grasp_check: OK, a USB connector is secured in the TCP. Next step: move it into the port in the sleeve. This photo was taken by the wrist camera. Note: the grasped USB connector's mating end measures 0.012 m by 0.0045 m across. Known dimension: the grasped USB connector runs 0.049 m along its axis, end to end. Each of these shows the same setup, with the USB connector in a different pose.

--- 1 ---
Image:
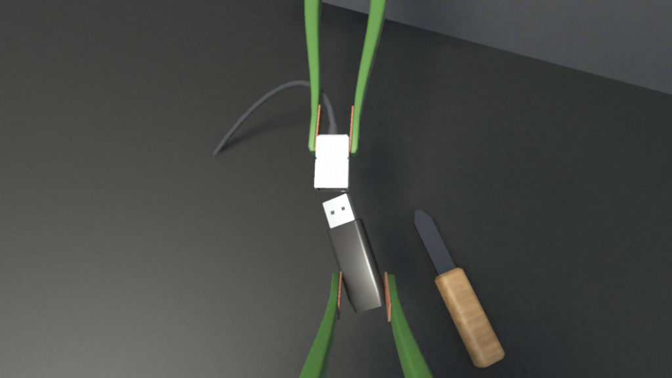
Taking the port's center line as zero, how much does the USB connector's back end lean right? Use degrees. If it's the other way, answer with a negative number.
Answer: 19

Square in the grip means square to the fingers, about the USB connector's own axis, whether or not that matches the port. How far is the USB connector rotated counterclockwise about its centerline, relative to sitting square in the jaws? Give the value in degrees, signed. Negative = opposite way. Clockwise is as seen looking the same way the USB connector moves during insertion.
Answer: 22

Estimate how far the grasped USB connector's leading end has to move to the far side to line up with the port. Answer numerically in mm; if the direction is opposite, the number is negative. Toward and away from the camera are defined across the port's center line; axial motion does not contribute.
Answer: 1

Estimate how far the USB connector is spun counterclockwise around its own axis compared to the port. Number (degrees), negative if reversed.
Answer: 20
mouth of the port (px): (331, 189)
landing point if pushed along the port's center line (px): (336, 189)

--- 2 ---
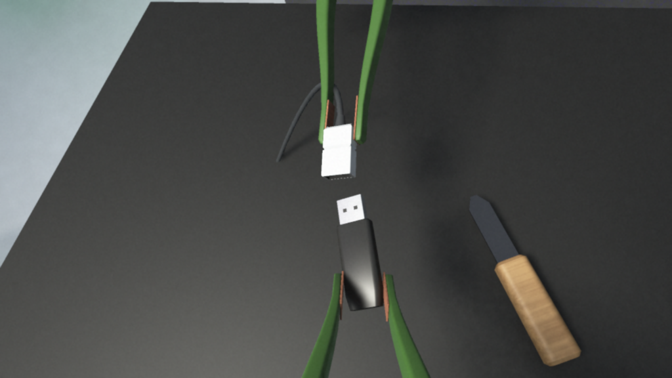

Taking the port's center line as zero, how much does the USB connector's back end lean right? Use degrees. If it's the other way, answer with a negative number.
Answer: 10

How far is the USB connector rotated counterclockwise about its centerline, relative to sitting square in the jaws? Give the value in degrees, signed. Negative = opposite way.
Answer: 23

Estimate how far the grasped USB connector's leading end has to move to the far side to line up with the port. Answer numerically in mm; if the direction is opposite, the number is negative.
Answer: 2

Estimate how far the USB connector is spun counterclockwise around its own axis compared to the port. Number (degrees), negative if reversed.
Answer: 1
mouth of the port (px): (338, 176)
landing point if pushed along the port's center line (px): (351, 175)

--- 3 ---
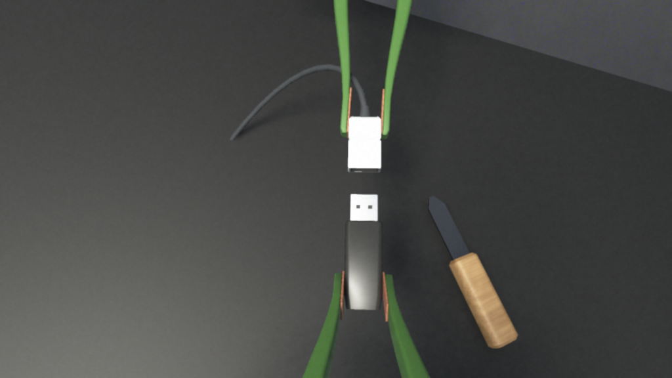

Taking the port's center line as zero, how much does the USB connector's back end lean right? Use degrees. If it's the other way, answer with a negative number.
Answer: 0

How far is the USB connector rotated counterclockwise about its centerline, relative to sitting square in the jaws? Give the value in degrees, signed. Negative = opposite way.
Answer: 0

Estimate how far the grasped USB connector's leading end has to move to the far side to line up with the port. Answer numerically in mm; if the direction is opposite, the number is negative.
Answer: 0

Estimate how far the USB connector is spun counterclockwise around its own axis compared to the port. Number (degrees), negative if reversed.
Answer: 0
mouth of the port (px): (364, 170)
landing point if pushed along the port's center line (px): (364, 170)
